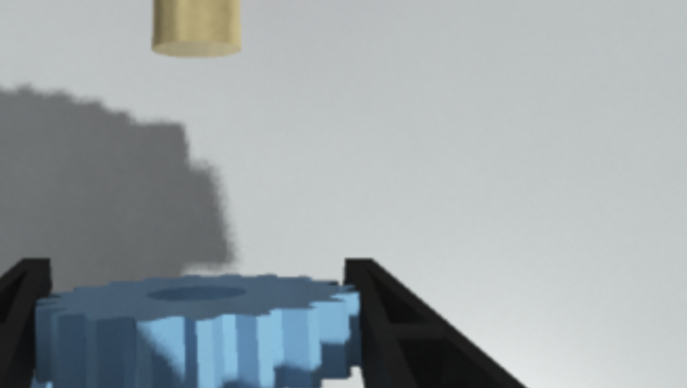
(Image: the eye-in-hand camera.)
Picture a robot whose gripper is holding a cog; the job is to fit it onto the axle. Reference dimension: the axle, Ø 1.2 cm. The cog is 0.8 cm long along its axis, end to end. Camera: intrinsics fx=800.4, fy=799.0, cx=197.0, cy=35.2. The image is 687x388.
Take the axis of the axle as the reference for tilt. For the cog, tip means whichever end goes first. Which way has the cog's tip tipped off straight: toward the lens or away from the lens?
Toward the lens, by 1.9°.
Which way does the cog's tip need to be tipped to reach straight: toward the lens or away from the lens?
Away from the lens, by 1.9°.
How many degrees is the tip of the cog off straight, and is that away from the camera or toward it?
1.9°, toward the camera
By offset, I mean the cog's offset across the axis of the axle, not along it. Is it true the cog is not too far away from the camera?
Yes
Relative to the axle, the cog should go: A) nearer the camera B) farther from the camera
B
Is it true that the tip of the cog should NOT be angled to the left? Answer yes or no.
yes
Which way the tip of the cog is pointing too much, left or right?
It points too much to the left.
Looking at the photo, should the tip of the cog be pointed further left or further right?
It should be pointed further right.
